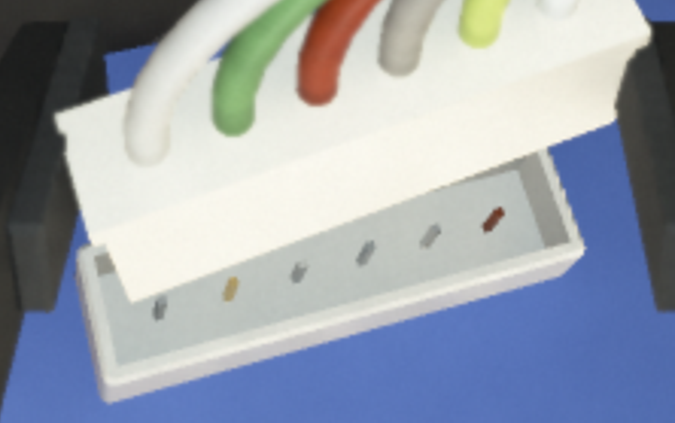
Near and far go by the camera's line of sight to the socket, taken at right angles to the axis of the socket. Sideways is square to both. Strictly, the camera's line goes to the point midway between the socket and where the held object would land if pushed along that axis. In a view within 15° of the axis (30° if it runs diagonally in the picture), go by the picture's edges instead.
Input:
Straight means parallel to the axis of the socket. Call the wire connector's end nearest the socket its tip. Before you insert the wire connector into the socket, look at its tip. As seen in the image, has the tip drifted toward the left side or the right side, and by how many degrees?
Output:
The right side, 11 degrees
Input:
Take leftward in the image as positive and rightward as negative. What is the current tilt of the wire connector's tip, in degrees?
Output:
-11°
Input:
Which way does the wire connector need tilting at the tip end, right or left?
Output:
Left
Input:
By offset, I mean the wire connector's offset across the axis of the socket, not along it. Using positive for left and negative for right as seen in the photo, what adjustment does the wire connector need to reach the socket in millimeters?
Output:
-2 mm
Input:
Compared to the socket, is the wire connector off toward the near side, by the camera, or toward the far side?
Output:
Toward the far side, 2 mm.
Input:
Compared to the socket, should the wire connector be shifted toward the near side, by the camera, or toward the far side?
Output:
Toward the near side, 2 mm.
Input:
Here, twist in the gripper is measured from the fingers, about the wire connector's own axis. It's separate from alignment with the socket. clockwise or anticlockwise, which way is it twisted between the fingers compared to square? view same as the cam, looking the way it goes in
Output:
anticlockwise
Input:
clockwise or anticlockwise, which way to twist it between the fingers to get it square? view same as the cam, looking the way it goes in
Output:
clockwise
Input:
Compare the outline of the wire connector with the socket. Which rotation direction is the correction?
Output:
Clockwise
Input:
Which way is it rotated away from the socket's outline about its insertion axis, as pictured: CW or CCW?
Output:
CCW
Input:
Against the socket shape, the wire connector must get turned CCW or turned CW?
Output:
CW
